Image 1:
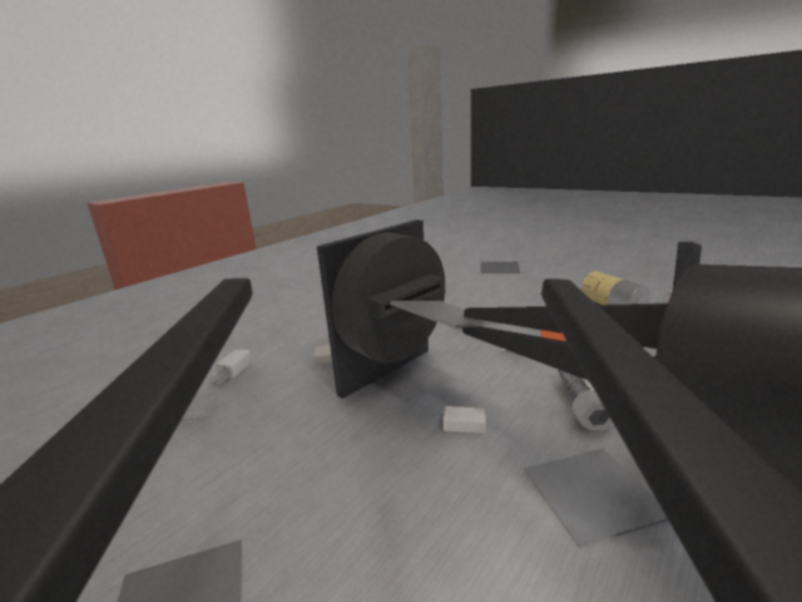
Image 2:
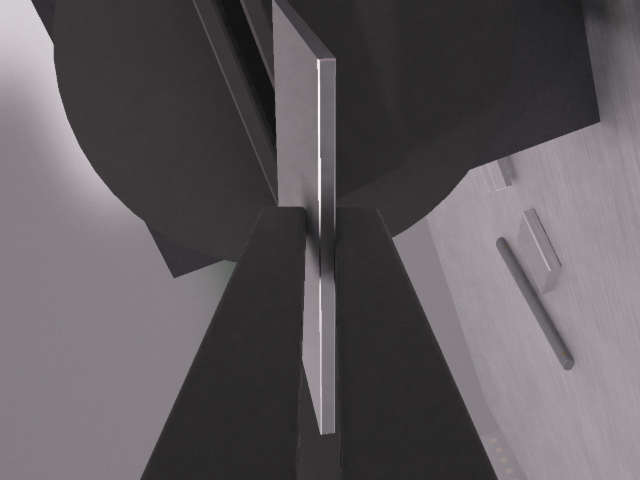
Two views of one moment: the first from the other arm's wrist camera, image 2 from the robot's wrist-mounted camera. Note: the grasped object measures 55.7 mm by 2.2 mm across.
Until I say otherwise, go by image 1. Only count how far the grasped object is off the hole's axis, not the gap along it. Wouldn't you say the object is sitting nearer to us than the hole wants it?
Yes
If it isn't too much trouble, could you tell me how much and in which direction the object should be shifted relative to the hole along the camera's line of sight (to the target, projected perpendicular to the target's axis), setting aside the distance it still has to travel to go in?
5.3 mm away from the camera
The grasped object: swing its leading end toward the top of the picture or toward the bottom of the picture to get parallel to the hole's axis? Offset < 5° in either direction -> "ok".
ok
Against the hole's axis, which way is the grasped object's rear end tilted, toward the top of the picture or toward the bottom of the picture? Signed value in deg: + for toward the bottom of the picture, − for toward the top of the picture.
1
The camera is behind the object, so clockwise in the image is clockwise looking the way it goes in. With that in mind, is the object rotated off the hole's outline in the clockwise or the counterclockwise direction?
It's rotated off in the clockwise direction.
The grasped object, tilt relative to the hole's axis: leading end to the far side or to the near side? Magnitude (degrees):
near side, 3°
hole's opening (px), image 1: [414, 297]
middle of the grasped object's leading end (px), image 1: [417, 302]
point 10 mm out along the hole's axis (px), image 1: [424, 300]
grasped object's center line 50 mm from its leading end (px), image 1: [474, 322]
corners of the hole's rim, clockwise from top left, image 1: [385, 306], [440, 283], [440, 288], [385, 312]
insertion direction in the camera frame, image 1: [-0.69, -0.23, 0.69]
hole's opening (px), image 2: [266, 102]
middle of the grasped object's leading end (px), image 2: [282, 144]
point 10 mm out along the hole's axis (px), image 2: [270, 118]
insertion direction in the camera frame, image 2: [-0.13, -0.46, 0.88]
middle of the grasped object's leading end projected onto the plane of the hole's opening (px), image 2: [278, 129]
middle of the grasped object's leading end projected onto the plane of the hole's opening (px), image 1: [408, 299]
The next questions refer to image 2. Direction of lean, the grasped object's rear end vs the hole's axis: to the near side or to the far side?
near side
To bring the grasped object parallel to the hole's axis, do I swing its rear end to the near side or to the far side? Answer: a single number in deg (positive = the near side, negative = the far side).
-2
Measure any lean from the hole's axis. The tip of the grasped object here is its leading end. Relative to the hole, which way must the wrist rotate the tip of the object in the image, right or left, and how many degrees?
Right, 2 degrees
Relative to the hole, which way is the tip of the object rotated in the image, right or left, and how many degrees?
Left, 2 degrees
